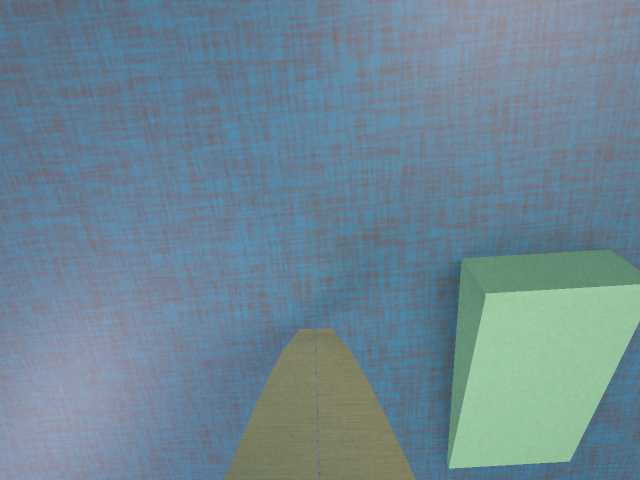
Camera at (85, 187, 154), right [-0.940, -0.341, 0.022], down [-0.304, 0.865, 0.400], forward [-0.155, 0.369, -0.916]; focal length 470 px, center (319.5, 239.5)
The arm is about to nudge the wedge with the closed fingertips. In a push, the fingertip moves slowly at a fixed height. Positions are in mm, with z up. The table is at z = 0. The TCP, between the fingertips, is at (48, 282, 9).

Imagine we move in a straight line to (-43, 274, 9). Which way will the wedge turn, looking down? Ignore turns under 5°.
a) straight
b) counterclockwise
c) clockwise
b

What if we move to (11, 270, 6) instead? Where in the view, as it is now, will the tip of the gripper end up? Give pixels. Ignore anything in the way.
(420, 334)
